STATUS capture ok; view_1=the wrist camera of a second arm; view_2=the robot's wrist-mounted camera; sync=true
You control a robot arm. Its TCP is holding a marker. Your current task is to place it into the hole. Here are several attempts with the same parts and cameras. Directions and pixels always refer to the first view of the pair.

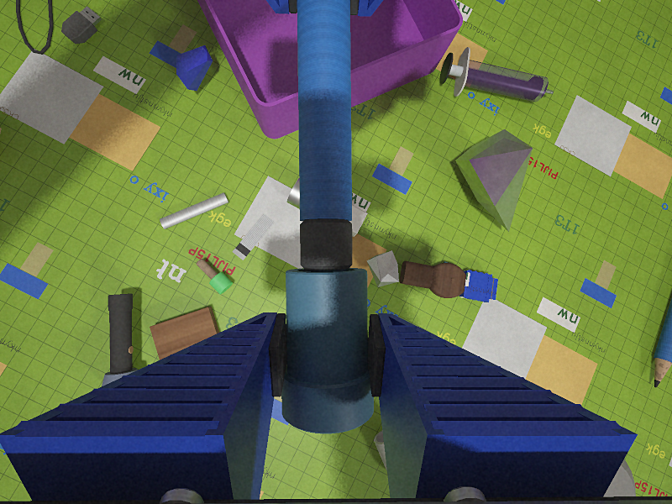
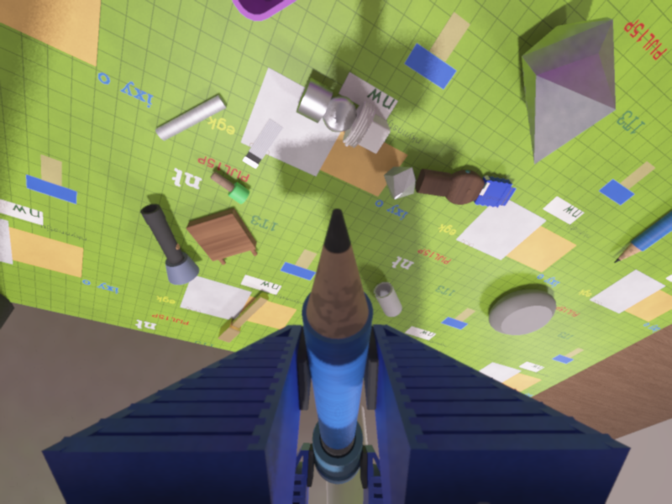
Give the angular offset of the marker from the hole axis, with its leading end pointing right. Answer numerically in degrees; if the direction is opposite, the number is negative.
0
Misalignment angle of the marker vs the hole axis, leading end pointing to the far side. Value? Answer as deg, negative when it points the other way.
0
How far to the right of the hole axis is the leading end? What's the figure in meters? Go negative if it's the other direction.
0.000
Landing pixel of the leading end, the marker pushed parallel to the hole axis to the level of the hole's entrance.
[326, 269]

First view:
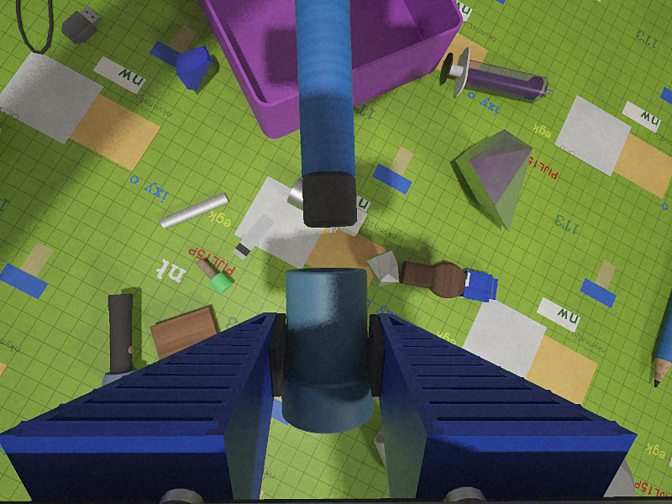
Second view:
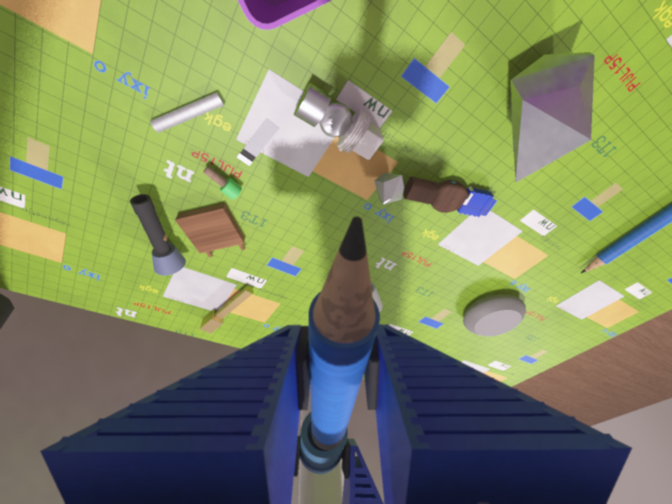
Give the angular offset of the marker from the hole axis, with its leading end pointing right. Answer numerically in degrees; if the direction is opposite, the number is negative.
2
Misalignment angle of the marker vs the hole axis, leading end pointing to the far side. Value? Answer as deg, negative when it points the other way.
0
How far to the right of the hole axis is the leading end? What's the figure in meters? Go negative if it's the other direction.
0.001
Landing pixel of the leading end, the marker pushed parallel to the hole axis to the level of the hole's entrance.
[331, 270]

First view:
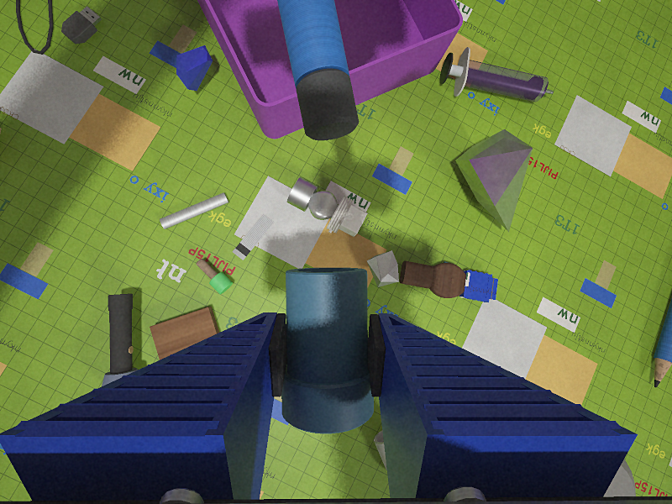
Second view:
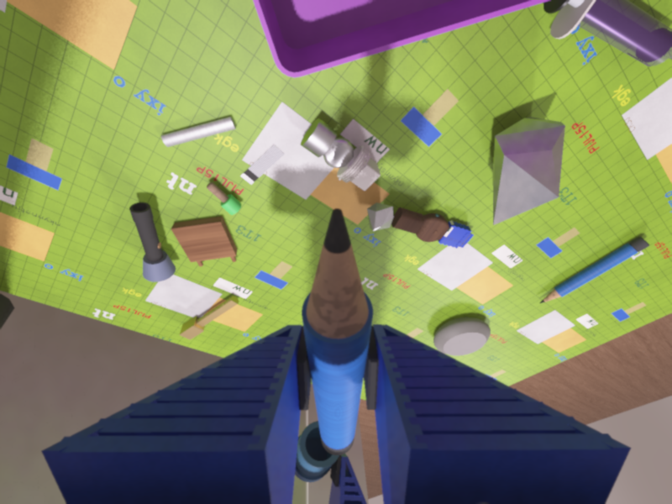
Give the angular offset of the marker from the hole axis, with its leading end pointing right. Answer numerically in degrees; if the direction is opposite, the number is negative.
11
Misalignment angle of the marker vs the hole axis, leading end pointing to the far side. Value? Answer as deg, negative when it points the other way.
0
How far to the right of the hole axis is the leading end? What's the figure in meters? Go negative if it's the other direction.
0.002
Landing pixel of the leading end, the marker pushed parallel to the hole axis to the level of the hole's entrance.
[334, 270]

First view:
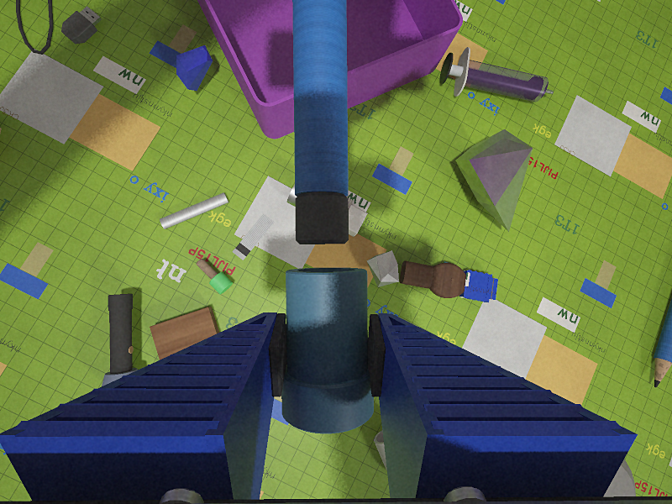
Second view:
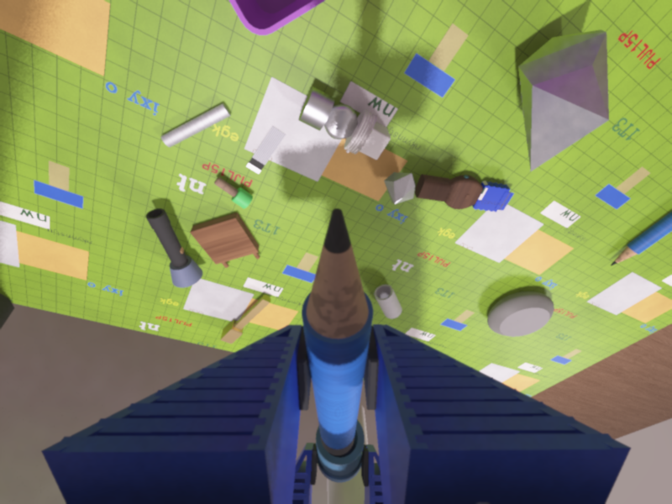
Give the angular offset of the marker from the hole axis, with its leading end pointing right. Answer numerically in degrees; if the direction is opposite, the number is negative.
0
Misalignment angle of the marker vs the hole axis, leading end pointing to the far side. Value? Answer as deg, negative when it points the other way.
0
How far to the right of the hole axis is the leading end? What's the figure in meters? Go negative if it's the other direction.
-0.001
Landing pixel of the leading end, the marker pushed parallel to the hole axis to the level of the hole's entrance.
[322, 270]
